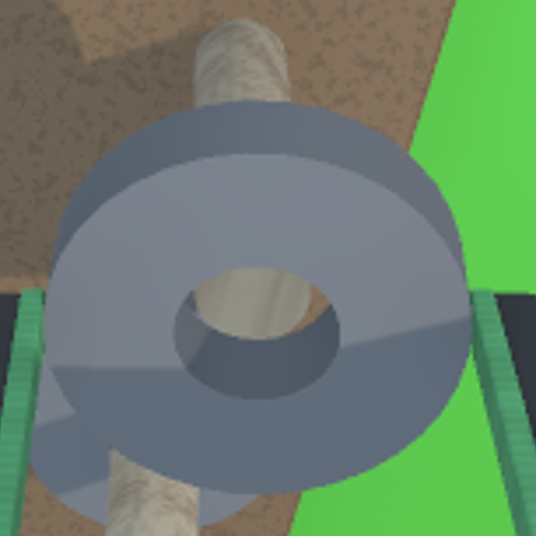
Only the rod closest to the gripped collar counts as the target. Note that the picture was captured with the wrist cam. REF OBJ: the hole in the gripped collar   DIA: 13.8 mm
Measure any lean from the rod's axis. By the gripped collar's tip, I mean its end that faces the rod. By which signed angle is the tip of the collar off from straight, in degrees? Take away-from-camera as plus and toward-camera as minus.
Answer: -6°
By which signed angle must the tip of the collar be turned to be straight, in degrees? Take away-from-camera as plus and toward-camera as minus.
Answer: +6°
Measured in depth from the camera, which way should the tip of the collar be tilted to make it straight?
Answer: Away from the camera
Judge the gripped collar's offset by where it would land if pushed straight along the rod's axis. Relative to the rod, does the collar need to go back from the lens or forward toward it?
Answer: Back from the lens, 9.4 mm.
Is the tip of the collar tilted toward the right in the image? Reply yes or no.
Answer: yes
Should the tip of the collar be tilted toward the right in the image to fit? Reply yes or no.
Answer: no
